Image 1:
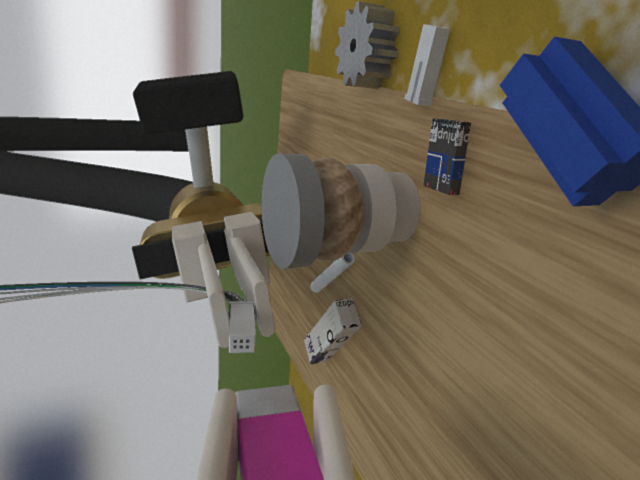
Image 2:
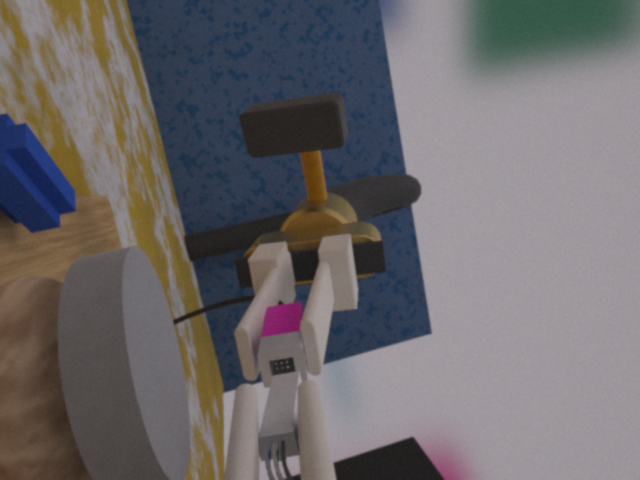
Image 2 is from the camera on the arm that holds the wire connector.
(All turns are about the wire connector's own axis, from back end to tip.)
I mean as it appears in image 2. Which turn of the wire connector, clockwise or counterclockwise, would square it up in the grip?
Clockwise

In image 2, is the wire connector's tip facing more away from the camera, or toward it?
Away
